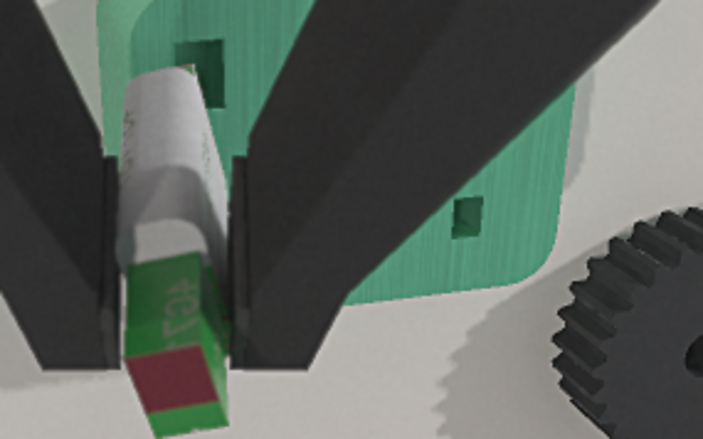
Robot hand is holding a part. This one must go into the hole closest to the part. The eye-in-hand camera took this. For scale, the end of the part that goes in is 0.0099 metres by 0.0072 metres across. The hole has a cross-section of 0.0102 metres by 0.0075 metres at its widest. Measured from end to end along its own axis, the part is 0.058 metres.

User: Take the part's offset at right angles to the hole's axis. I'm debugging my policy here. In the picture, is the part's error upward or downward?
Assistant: Downward
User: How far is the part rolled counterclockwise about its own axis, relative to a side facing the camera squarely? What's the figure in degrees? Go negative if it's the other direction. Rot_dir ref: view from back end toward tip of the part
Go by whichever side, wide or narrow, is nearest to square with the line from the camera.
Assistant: 14.6
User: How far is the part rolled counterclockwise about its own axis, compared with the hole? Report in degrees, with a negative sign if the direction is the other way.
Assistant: 14.7
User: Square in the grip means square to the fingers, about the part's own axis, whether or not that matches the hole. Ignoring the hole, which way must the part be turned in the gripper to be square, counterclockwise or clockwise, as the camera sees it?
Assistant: It must be turned clockwise in the gripper.
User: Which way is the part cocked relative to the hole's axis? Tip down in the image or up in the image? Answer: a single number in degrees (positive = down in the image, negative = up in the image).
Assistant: -16.8
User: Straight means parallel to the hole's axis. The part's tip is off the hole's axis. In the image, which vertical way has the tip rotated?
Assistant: Up
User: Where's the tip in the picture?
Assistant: [176, 98]
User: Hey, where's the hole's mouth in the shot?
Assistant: [199, 76]
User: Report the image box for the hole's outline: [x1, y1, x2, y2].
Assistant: [174, 39, 224, 112]
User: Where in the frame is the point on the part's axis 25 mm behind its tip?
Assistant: [177, 202]
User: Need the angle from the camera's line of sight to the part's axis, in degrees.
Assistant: 30.8°
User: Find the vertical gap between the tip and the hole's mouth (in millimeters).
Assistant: 9 mm
